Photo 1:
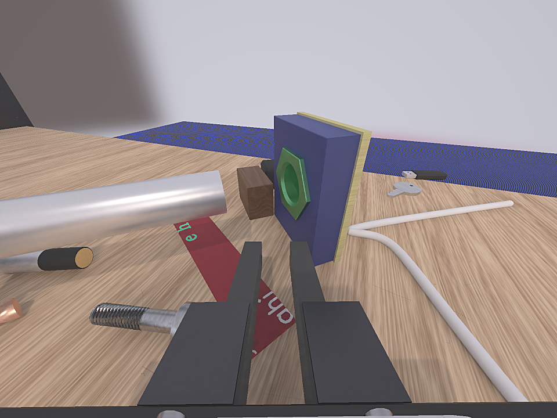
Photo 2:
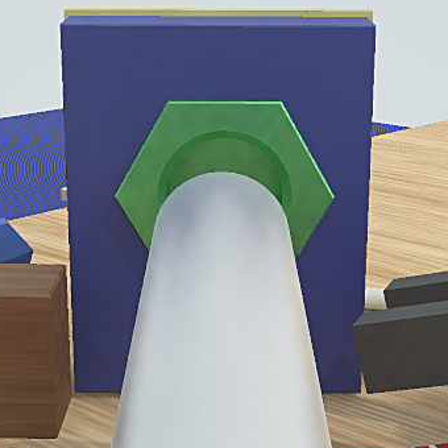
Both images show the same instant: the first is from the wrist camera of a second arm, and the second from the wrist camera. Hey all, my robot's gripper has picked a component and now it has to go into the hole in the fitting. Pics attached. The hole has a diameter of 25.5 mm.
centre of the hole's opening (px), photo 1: (288, 184)
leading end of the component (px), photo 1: (222, 191)
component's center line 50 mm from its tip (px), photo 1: (122, 208)
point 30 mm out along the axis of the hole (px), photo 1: (244, 192)
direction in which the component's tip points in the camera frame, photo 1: [0.93, -0.20, 0.31]
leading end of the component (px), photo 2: (221, 238)
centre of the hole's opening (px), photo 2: (224, 197)
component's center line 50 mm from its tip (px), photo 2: (221, 328)
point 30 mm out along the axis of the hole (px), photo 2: (224, 233)
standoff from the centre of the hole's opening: 42.7 mm
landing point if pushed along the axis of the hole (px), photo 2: (221, 186)
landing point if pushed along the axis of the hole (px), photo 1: (288, 180)

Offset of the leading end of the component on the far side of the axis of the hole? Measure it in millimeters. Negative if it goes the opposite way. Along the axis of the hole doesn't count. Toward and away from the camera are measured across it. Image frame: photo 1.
-0.6

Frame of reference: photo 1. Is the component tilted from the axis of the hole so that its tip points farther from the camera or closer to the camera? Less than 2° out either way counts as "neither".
neither
